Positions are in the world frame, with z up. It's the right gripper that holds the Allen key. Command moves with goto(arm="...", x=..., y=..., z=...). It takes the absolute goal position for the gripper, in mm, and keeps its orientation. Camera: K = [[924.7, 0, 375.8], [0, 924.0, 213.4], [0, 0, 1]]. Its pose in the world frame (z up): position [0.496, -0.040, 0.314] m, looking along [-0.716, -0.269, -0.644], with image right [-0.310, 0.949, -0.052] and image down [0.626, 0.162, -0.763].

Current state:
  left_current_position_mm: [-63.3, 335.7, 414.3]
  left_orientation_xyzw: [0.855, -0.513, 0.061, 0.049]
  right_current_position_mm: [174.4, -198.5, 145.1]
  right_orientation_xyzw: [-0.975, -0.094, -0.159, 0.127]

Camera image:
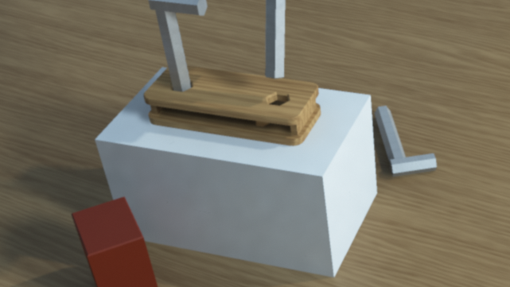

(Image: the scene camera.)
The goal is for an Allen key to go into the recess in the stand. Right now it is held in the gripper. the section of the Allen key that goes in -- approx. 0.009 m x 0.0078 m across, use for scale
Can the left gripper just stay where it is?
goto(arm="left", x=-63.3, y=335.7, z=414.3)
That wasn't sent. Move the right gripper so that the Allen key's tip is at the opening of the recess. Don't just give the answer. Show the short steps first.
Now at [174.4, -198.5, 145.1]
Move by [0.0, 0.2, -11.1]
x: 174.4 + 0.0 = 174.4
y: -198.5 + 0.2 = -198.3
z: 145.1 - 11.1 = 134.0
Final answer: goto(arm="right", x=174.4, y=-198.3, z=134.0)
